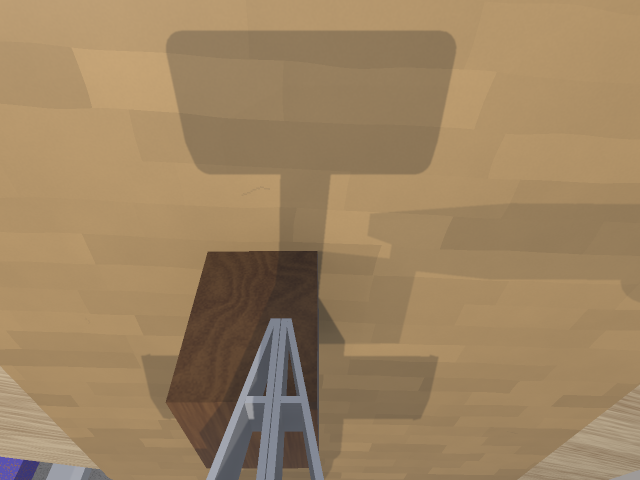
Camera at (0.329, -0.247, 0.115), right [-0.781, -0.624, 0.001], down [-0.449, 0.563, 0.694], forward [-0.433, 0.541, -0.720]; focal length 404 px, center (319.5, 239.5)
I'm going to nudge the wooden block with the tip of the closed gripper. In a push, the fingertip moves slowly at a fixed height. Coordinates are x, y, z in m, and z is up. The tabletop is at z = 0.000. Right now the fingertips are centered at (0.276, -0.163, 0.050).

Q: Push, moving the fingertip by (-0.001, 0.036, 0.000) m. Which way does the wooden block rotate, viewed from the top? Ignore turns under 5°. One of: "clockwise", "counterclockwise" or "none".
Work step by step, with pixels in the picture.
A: The push goes from (282, 329) to (223, 378).
In the picture, it goes mostly left.
The center of mass is at (262, 358). Projected to the push's height, it's at (257, 403).
The push's line passes above the center of mass.
Pushing left, above the center of mass, turns it counterclockwise.
Answer: counterclockwise

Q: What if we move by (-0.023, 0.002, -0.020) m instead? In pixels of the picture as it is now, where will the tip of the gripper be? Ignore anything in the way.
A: (336, 306)

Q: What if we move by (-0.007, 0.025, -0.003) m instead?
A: (258, 362)

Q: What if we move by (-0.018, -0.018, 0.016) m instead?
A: (377, 376)

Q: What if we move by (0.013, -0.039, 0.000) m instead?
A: (334, 230)

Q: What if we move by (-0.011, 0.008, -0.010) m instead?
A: (297, 327)

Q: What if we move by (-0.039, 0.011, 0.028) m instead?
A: (362, 474)
